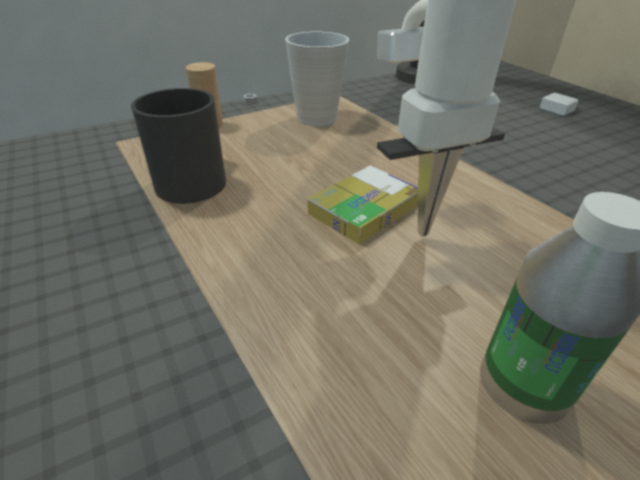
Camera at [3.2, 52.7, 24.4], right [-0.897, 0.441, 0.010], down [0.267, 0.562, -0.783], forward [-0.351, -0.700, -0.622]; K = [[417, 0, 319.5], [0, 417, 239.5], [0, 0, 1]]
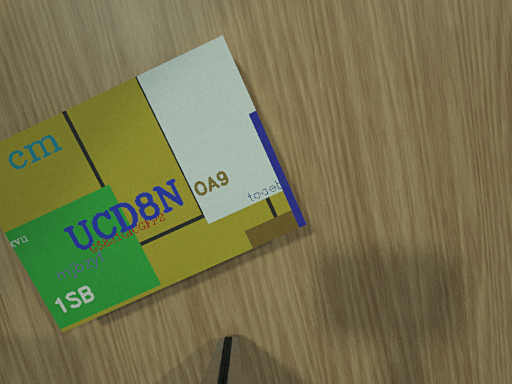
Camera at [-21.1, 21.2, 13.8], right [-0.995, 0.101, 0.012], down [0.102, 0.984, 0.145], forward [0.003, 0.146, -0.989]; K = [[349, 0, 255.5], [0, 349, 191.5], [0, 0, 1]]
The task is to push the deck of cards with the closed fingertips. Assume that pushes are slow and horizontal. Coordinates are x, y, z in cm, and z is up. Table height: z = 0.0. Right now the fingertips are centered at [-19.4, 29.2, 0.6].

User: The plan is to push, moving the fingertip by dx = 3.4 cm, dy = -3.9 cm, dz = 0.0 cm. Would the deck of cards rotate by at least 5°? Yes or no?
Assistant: Yes
